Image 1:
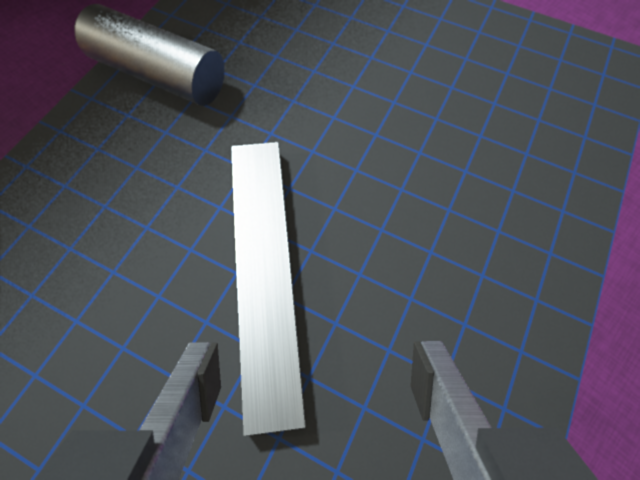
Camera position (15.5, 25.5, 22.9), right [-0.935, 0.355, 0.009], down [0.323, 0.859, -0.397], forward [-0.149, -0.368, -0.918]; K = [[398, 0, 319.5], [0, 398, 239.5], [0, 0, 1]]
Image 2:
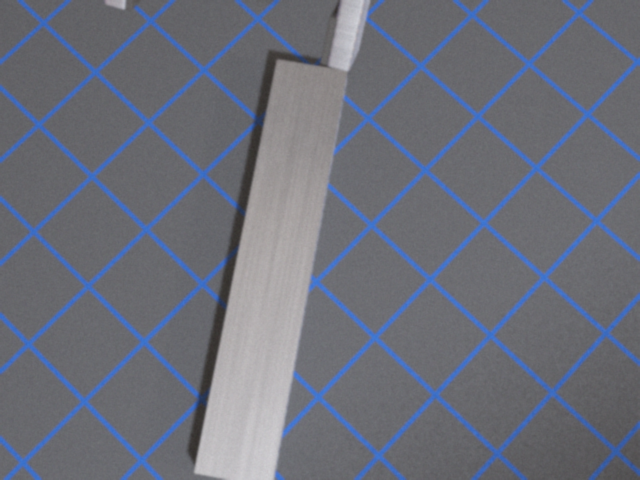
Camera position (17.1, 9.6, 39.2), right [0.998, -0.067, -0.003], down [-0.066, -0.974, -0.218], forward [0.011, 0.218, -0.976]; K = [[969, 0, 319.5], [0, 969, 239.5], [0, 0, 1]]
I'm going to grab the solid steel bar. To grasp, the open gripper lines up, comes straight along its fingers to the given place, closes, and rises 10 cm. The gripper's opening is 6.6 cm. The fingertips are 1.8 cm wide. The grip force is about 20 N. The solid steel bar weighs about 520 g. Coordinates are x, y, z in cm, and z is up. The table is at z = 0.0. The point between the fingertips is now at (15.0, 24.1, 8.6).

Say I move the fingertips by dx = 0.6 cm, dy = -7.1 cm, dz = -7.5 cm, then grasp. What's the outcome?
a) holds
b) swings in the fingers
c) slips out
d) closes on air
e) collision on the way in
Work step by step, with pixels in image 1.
Open fingertips: (206, 264) and (320, 263)
Their height above the table: 1.1 cm
Way in: clear.
The fingers overlap it by 1.0 cm from their tips.
Width at the pads: 3.1 cm
Once gripped, the pads press on it about 10° from head-on.
Weight: about 520 g
Center of mass: (264, 270)
The pads can hold that.
Answer: a

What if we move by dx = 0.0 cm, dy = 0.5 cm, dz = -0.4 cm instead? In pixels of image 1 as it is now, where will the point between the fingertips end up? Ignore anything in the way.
(321, 380)

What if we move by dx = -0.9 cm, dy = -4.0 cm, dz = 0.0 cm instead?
(302, 254)

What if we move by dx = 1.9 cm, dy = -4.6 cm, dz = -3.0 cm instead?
(239, 287)

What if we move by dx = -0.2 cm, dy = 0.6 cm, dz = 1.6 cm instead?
(330, 375)

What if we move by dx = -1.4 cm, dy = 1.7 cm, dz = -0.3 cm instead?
(371, 397)

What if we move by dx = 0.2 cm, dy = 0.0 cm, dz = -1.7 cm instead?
(310, 371)

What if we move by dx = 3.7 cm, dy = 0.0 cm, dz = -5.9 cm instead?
(241, 407)

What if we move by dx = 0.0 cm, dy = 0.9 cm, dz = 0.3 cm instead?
(325, 390)
